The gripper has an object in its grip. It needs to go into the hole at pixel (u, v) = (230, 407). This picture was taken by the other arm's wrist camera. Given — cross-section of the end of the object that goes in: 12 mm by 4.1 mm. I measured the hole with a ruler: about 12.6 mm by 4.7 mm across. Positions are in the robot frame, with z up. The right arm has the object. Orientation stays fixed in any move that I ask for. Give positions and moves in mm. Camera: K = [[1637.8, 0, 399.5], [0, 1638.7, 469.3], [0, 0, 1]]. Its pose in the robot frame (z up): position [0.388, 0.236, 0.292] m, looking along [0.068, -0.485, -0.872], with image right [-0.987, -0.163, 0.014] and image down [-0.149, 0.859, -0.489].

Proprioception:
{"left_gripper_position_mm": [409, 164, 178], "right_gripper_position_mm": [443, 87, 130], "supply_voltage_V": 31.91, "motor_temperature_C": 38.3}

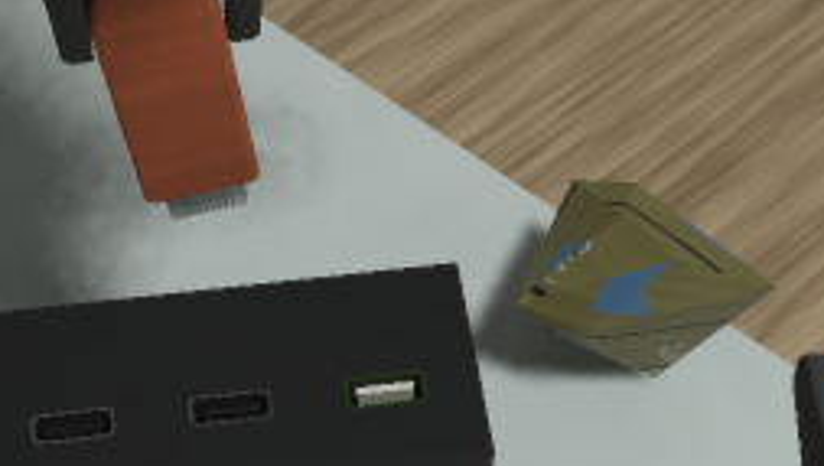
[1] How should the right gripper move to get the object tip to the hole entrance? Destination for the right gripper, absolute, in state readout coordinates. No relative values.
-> [439, 101, 94]
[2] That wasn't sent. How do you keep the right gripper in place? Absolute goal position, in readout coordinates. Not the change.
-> [443, 87, 130]
